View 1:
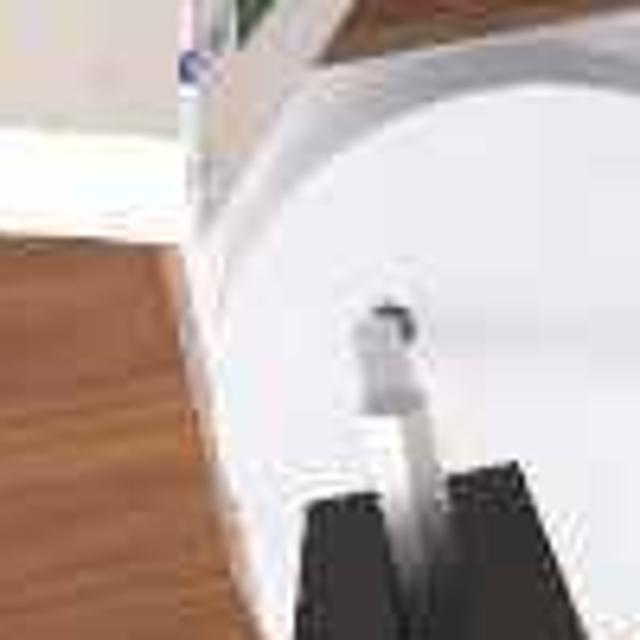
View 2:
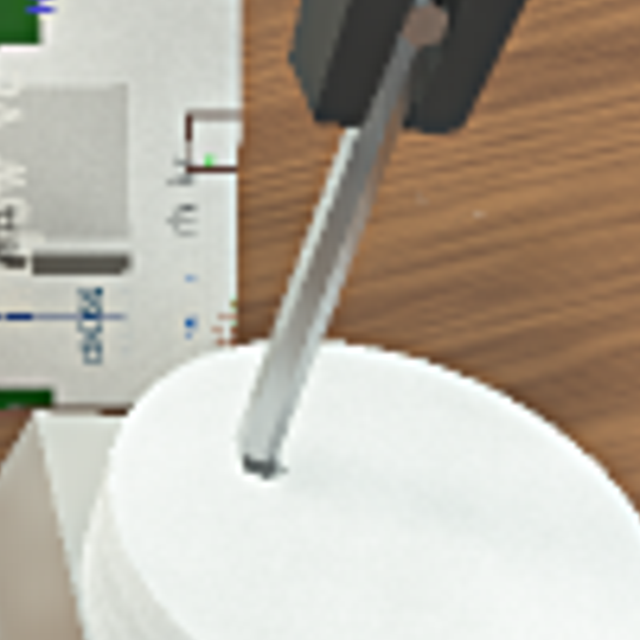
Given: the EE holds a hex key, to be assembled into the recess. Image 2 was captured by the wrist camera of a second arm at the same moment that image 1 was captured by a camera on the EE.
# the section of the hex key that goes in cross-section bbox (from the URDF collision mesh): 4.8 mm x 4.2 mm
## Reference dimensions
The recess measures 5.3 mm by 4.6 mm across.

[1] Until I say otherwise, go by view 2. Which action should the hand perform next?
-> Shift the hex key 0.1 cm to the right. Then slide it straight in.
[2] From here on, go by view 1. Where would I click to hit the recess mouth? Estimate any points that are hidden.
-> [388, 327]
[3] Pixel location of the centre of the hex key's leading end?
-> [377, 334]
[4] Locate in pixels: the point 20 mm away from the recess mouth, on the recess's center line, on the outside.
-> [406, 427]
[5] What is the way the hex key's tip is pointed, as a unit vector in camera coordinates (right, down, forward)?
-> [-0.08, -0.31, 0.95]
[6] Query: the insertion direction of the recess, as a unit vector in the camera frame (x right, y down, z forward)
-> [-0.07, -0.32, 0.94]
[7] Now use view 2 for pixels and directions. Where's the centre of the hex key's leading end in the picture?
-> [255, 448]
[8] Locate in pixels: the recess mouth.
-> [261, 462]
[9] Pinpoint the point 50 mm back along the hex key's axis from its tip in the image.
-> [406, 41]
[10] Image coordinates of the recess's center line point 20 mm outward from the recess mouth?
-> [314, 312]
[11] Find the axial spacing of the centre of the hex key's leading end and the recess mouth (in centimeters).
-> 0.2 cm
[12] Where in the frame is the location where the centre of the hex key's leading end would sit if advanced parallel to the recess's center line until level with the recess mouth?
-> [251, 460]
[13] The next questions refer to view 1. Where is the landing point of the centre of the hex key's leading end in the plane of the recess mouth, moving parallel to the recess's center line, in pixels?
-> [376, 327]
